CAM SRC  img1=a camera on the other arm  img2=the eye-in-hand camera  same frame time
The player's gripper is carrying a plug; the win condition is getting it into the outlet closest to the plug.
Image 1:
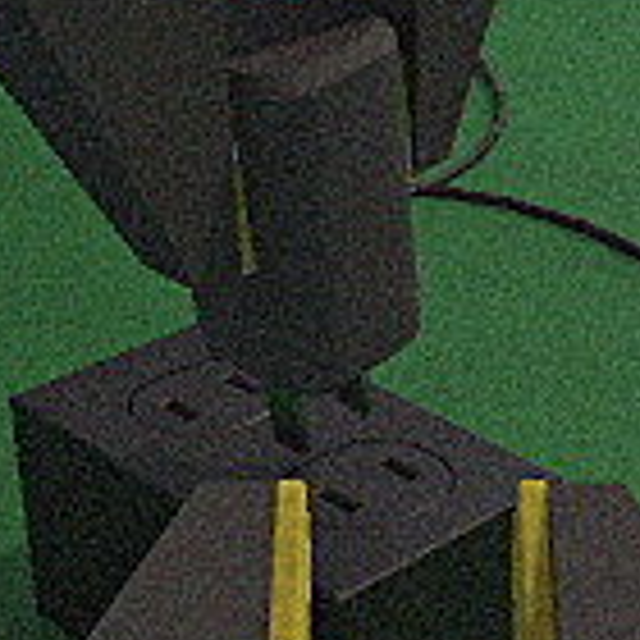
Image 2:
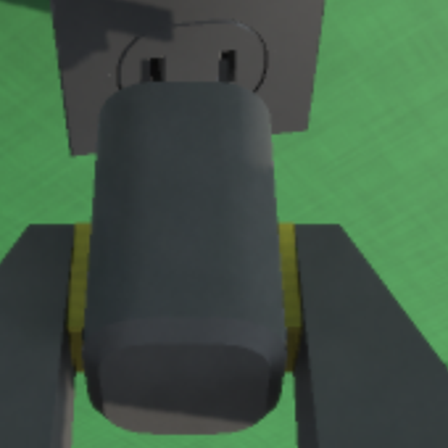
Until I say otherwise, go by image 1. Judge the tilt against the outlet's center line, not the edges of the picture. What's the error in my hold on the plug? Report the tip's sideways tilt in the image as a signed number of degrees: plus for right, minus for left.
6°

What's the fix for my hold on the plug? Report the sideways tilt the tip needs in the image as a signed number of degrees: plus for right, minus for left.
-6°

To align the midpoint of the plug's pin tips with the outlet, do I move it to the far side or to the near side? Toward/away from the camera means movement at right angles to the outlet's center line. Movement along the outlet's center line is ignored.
Near side

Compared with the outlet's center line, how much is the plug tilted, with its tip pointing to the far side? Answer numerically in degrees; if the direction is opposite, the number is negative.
6

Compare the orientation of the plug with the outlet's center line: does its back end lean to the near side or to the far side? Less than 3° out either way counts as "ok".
Near side
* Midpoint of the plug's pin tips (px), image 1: (323, 427)
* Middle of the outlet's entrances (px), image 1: (368, 483)
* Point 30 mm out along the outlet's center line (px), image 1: (369, 298)
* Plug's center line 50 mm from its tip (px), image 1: (280, 111)
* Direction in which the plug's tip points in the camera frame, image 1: [0.08, 0.74, 0.67]
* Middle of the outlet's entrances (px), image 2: (192, 71)
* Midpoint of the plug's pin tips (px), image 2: (184, 72)
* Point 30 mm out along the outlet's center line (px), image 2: (221, 197)
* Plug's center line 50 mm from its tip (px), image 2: (184, 321)
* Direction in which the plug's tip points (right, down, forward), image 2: [0.00, -0.81, 0.58]
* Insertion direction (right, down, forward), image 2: [-0.15, -0.80, 0.59]
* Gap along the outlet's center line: 7.7 mm
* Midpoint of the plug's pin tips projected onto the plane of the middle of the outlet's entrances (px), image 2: (177, 42)
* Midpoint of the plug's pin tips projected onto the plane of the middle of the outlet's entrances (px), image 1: (324, 472)
